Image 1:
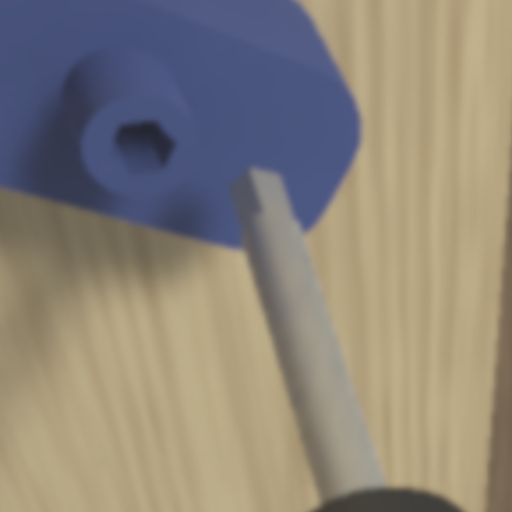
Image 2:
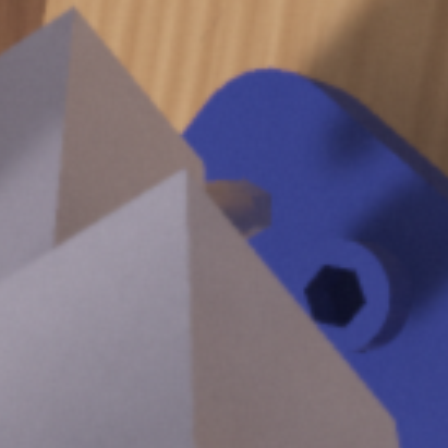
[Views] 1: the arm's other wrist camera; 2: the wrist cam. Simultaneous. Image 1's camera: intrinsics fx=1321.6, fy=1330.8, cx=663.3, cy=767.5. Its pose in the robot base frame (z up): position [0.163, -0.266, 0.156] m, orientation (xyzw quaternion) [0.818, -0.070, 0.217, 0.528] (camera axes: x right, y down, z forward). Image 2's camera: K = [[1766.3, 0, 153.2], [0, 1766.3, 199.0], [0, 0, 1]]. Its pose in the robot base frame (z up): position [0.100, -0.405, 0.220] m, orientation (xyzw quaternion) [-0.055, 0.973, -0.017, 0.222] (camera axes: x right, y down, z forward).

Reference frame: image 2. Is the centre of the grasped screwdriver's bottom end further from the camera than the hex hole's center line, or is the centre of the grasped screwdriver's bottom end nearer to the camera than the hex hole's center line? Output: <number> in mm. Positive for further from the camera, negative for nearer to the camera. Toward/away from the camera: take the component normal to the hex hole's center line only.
13.5
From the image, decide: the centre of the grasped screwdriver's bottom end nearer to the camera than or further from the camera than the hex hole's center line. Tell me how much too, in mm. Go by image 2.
13.5 mm further
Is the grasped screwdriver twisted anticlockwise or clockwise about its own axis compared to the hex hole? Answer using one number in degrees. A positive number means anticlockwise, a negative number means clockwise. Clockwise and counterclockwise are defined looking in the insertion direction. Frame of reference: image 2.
-20
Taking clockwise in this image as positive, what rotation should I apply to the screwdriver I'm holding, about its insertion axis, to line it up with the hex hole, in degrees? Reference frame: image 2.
-20°
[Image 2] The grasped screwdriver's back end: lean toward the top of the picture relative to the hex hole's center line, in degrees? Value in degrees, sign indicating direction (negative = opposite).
-5
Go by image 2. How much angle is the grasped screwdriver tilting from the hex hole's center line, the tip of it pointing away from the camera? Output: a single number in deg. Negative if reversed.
6
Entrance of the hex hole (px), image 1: (142, 148)
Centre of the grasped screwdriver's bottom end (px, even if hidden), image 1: (257, 191)
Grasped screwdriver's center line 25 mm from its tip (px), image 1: (295, 309)
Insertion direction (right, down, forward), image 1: [-0.43, -0.83, 0.35]
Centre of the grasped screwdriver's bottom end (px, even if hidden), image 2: (246, 209)
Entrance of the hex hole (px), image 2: (334, 296)
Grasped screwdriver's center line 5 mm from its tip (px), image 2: (235, 210)
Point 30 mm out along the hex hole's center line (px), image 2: (249, 293)
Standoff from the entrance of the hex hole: 0.6 mm
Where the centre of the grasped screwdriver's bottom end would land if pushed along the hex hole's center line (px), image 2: (248, 209)
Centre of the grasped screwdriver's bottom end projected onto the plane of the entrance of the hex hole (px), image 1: (256, 188)
